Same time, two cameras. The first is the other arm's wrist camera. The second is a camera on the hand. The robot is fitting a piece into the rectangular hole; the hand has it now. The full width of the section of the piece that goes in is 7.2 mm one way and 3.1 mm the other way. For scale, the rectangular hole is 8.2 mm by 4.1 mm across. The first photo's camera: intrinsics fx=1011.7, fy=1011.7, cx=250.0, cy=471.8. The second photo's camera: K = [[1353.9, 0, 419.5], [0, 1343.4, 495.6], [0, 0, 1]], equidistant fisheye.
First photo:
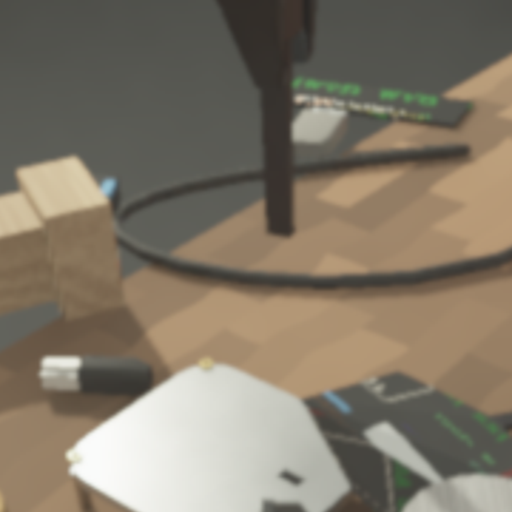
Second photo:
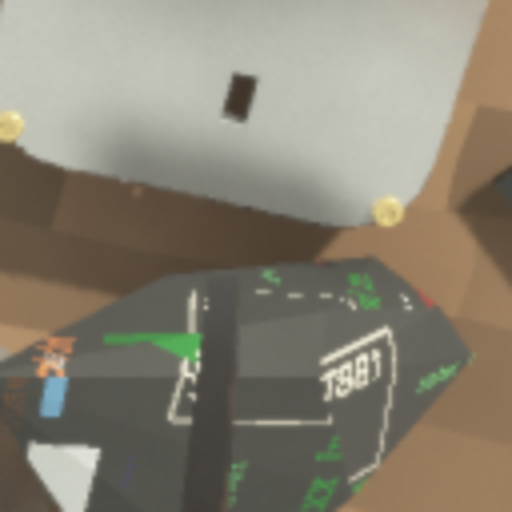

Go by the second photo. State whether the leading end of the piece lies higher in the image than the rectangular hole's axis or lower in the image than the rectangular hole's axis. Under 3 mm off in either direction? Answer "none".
none
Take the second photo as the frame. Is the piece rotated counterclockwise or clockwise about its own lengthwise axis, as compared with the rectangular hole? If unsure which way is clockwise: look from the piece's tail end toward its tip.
counterclockwise
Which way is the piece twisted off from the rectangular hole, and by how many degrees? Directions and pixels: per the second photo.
Counterclockwise, 14°
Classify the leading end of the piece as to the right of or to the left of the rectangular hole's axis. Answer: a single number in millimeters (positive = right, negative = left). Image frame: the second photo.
0.2
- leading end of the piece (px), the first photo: (280, 233)
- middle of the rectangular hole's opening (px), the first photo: (291, 477)
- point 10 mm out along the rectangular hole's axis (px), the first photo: (290, 454)
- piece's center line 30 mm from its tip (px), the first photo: (277, 125)
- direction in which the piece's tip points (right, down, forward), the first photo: [0.05, 0.73, 0.68]
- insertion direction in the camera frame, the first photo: [0.05, 0.75, 0.66]
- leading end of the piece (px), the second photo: (224, 306)
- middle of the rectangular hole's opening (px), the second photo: (239, 99)
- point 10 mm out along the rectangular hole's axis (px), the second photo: (238, 115)
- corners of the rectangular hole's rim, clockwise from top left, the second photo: (233, 73), (258, 79), (245, 125), (221, 119)
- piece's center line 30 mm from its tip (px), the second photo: (211, 453)
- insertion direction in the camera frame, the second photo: [-0.10, -0.53, 0.84]
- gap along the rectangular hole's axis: 87.2 mm
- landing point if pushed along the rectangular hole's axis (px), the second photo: (240, 94)
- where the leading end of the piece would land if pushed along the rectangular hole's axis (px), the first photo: (289, 476)
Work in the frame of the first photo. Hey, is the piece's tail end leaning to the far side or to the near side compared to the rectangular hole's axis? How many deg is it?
near side, 1 degree
